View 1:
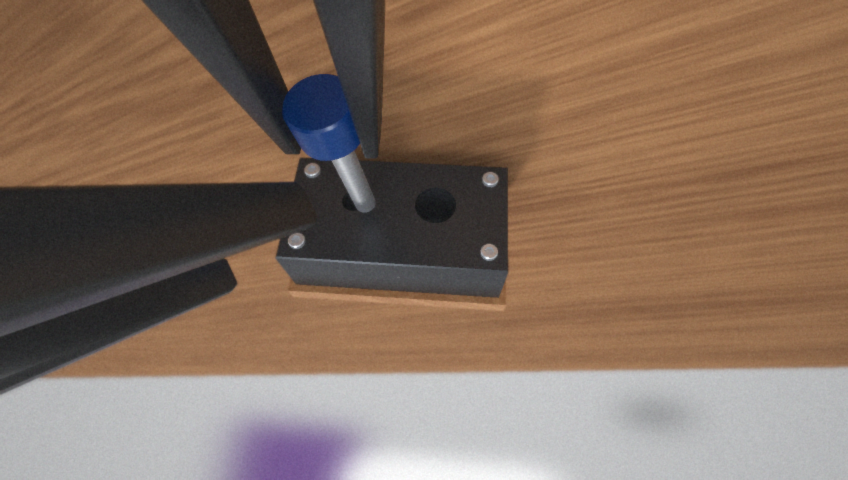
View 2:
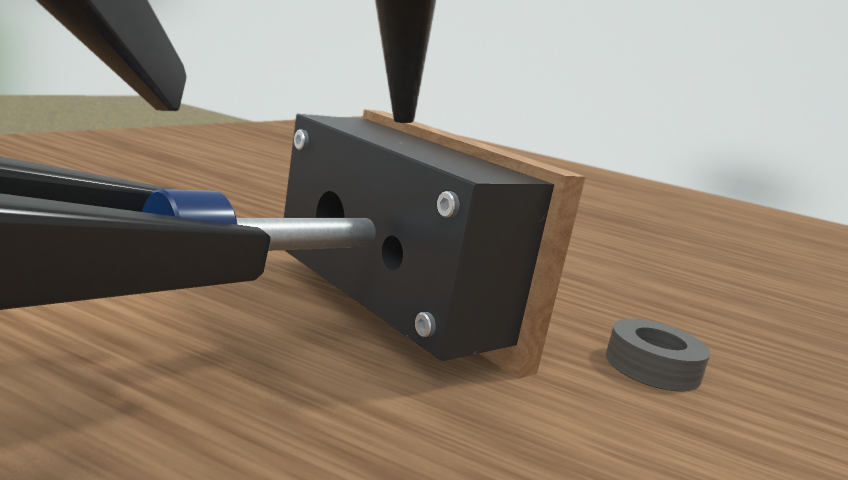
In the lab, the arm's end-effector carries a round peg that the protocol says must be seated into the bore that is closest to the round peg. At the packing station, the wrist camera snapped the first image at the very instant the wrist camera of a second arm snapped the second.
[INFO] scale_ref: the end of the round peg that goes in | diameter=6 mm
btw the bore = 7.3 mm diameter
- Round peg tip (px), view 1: [365, 203]
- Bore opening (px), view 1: [353, 200]
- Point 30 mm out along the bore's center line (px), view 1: [333, 136]
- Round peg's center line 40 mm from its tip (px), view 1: [323, 115]
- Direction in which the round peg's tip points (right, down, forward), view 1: [0.10, 0.40, 0.91]
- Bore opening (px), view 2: [392, 252]
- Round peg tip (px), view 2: [367, 232]
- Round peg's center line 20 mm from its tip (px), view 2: [285, 234]
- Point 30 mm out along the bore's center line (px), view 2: [259, 262]
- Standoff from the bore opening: 3.7 mm
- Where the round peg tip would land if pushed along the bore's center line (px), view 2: [381, 231]
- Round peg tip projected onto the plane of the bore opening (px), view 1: [367, 210]
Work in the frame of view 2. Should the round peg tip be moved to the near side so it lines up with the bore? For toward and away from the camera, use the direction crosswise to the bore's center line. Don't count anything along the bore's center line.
Yes
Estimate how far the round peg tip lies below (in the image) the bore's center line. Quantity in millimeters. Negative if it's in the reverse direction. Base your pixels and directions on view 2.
-4.5
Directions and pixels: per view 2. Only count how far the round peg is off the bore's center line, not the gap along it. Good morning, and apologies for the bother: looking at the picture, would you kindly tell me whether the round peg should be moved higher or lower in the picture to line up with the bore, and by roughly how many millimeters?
Lower, by 4.5 mm
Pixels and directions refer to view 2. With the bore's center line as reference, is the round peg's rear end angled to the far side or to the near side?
Near side
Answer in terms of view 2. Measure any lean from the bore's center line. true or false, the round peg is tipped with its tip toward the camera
false
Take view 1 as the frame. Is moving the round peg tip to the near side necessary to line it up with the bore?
No
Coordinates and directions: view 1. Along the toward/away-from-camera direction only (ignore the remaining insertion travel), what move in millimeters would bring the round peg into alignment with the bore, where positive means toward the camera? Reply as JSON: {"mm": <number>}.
{"mm": -4.6}
